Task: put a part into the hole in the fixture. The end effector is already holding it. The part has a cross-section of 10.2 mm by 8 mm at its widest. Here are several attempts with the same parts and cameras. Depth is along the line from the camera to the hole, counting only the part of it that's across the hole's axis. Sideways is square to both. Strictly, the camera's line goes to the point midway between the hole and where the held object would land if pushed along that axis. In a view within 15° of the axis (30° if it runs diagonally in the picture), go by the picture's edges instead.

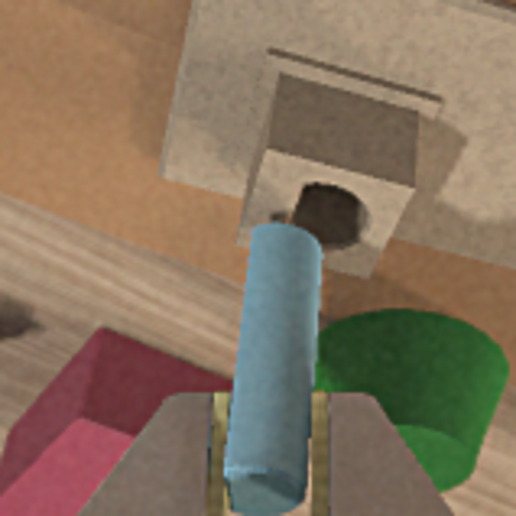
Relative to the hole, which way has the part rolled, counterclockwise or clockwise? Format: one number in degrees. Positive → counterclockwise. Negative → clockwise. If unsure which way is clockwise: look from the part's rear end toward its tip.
15.6
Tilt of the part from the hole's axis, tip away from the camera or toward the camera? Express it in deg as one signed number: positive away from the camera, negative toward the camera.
2.1

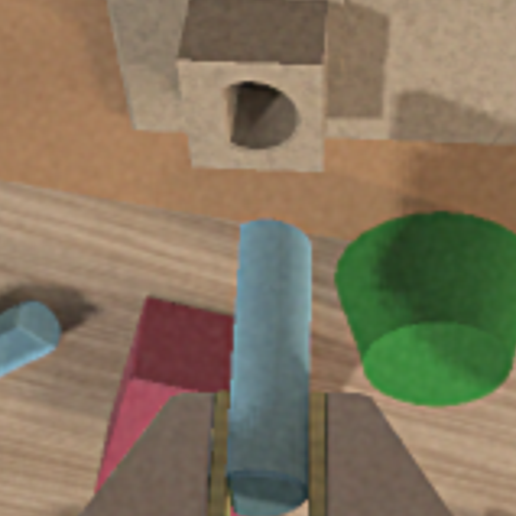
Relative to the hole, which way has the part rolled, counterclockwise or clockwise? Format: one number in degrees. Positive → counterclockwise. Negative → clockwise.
0.0
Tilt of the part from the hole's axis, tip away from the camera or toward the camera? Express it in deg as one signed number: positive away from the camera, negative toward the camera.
-0.5

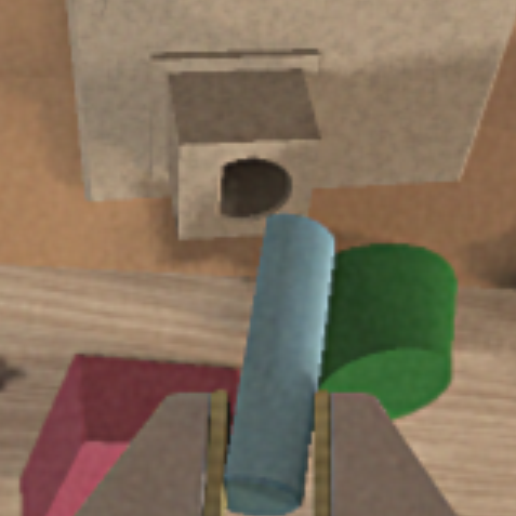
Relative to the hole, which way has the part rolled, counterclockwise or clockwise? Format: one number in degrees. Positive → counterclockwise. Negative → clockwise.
2.9
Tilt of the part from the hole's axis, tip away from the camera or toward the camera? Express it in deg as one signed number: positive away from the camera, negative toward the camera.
-0.9

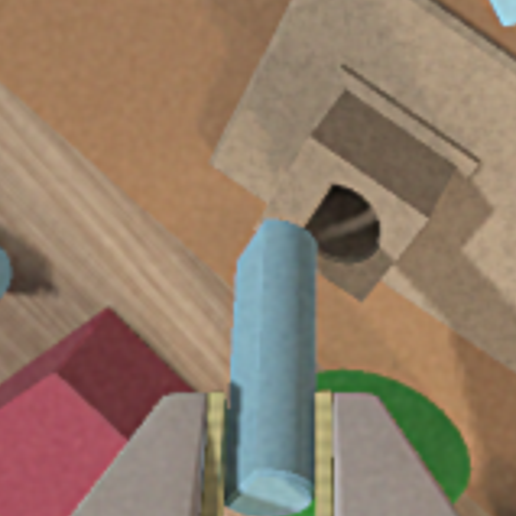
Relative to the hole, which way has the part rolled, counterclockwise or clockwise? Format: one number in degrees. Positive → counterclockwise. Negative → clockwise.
-1.2
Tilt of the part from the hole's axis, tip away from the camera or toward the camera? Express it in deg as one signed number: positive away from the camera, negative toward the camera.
-3.2

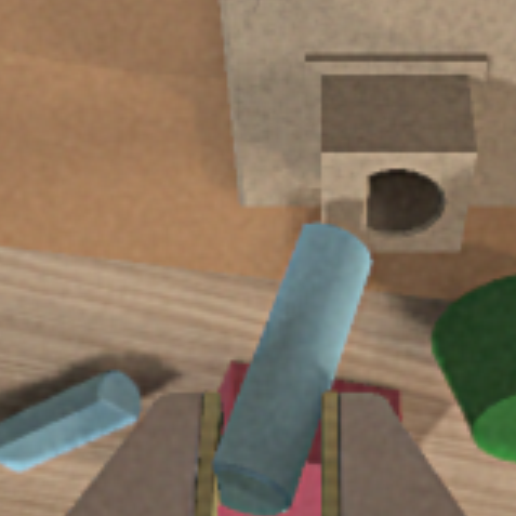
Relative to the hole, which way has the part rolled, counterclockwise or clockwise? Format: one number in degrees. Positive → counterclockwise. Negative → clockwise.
0.0

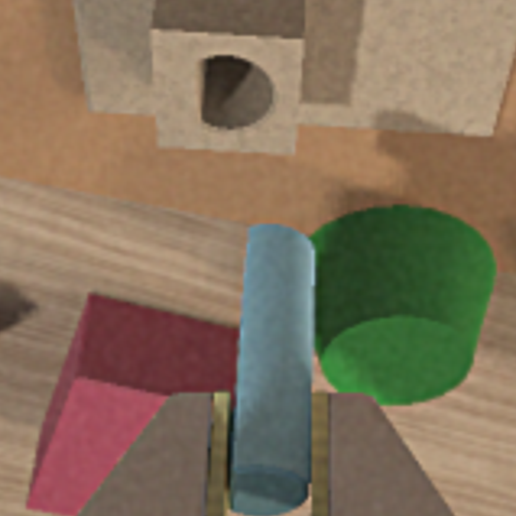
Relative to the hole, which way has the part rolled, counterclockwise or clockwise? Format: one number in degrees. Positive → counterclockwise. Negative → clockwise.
-3.2
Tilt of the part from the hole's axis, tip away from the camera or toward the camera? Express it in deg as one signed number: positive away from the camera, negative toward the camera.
0.0
